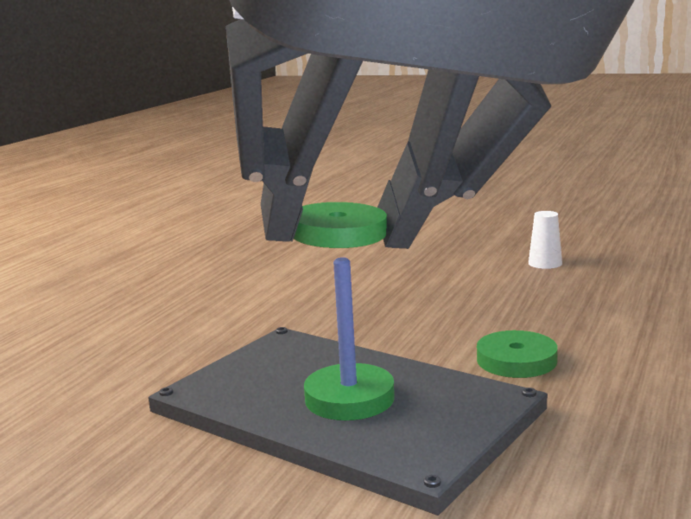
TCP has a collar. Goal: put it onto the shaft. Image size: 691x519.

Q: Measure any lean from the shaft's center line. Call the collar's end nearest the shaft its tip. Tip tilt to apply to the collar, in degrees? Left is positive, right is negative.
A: -4°

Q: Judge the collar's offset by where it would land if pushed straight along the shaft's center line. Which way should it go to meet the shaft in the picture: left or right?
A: Right

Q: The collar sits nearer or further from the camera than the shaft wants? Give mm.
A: Nearer, 4.2 mm.
